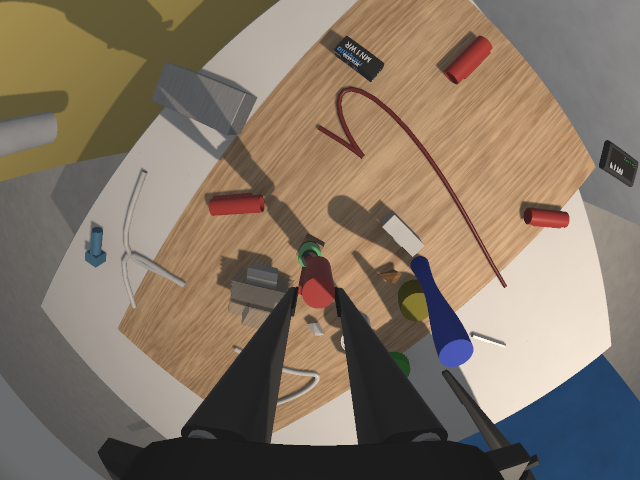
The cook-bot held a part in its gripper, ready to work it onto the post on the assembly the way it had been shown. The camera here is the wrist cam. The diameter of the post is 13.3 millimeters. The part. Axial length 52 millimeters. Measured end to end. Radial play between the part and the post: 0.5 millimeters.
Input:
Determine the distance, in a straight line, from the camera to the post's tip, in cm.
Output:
21.8 cm
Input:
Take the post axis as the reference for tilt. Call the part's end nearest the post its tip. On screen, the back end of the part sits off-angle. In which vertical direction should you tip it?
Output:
Up
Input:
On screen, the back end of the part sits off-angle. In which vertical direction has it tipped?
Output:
Down
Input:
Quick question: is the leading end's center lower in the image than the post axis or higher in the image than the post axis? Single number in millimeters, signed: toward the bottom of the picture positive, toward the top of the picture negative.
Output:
2.4
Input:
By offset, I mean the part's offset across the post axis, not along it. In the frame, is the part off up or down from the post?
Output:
down
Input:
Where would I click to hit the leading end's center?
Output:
(318, 268)
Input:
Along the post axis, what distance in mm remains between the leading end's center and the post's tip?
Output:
Hard to tell from nearly end-on: roughly 6 to 29 mm. A look from the side would settle it.
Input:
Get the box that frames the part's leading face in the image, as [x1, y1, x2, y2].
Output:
[305, 255, 330, 280]
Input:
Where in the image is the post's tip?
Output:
(310, 261)
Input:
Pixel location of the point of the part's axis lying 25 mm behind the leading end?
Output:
(318, 278)
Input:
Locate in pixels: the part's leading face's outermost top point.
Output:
(318, 255)
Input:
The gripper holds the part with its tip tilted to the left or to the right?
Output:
The tip is tilted to the right.
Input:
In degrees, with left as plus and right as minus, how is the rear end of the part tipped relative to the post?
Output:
+2°
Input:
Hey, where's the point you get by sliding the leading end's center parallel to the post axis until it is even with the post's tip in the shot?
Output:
(317, 265)
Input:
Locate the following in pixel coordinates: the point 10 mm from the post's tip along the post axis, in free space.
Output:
(310, 264)
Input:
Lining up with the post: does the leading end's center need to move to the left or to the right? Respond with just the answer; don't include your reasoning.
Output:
left
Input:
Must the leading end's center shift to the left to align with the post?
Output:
yes
